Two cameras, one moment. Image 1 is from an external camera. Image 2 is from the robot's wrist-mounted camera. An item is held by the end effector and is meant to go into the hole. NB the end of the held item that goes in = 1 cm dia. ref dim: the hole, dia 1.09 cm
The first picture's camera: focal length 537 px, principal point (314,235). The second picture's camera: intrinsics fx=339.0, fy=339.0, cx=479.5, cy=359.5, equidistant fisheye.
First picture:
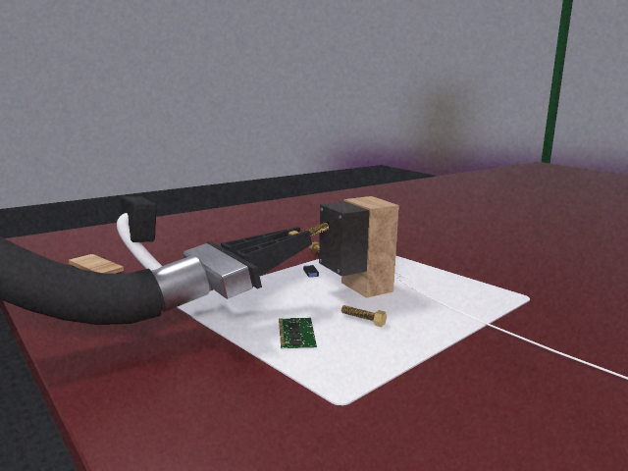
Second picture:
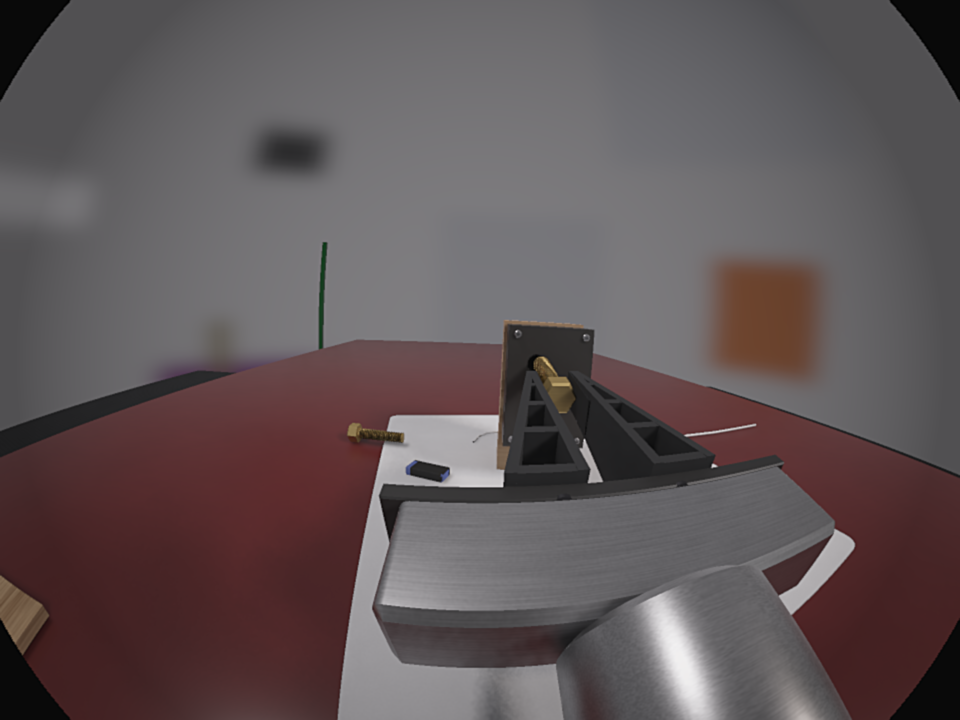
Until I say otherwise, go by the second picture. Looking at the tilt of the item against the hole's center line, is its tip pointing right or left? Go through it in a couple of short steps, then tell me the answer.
Tip at (541,364)
50 mm back along its center line: (558,397)
If it were straight, that would be at (554,378)
The difference has a component of 4.9 px right
At about 2.06 px/mm, that's 4.9 / 2.06 = 2.4 mm
Its rear end leans asin(2.4 / 50) = 3° that way, so its tip points left
=> left

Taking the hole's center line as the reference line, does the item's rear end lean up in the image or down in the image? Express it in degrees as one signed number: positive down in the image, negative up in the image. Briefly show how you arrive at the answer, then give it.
Tip at (541,364)
50 mm back along its center line: (558,397)
If it were straight, that would be at (554,378)
The difference has a component of 18.9 px down in the image
At about 2.07 px/mm, that's 18.9 / 2.07 = 9.1 mm
Its rear end leans asin(9.1 / 50) = 10° that way, so its tip points up in the image
=> 10
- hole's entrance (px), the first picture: (326,225)
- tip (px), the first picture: (326,226)
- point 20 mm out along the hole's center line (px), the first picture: (312,227)
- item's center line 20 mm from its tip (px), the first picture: (313,231)
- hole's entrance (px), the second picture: (536,364)
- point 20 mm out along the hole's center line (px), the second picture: (540,368)
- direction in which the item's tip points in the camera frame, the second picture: [0.00, -0.30, 0.95]
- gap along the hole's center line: 2.0 mm
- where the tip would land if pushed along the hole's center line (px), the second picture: (540,363)
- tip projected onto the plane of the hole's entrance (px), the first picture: (328,225)
